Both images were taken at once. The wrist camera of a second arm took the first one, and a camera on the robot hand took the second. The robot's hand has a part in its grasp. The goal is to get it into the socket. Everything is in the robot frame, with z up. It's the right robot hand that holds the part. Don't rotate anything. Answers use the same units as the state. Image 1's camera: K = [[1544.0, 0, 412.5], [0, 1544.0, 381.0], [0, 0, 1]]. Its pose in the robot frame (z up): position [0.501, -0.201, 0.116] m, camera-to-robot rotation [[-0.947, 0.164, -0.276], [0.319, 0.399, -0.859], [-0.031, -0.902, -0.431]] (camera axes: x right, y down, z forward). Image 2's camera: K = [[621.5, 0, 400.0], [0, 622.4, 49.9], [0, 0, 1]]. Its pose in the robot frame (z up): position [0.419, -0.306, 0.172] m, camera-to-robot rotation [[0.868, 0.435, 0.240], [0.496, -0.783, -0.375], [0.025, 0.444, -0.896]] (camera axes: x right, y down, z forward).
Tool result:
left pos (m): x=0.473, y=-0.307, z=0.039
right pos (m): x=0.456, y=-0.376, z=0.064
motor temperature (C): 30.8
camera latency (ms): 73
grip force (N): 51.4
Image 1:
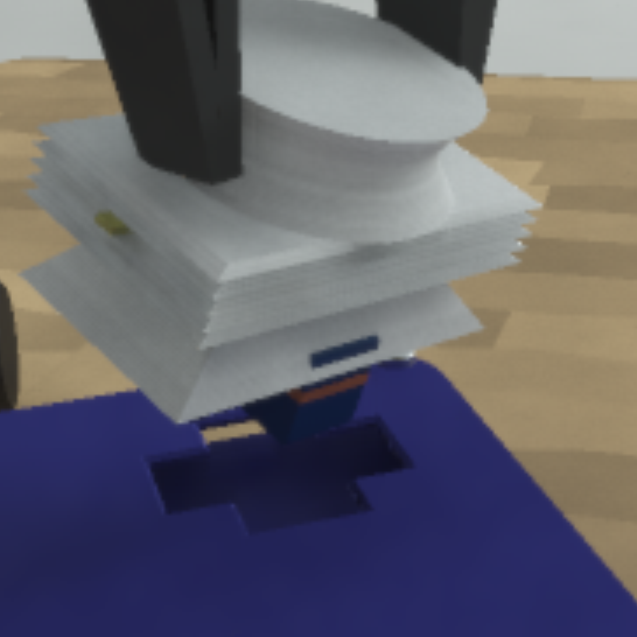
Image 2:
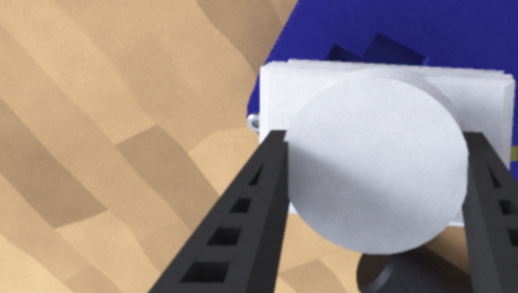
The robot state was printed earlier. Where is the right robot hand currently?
x=0.456, y=-0.376, z=0.064
